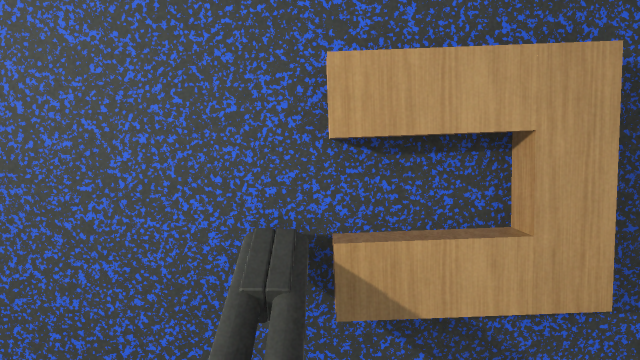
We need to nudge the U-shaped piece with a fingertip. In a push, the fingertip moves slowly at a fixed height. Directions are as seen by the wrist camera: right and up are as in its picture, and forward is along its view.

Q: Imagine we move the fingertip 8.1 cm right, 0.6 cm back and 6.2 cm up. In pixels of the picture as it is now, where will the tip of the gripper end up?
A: (494, 79)

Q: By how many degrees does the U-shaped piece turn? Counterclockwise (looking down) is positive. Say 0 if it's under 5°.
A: -31
